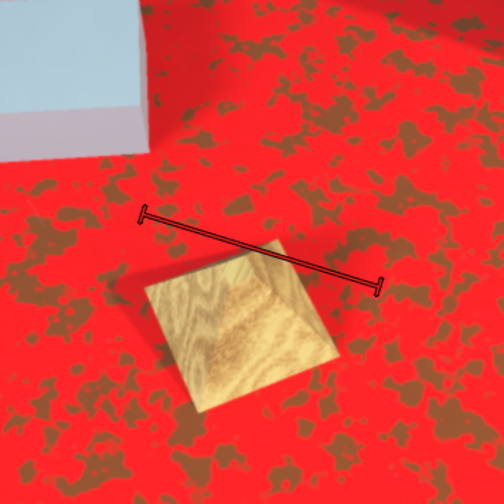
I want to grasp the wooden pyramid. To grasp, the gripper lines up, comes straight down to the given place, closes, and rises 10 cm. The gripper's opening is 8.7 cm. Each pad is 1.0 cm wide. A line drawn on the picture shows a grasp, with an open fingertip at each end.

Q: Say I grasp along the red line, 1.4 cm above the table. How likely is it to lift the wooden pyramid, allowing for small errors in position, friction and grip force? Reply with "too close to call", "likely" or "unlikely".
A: unlikely
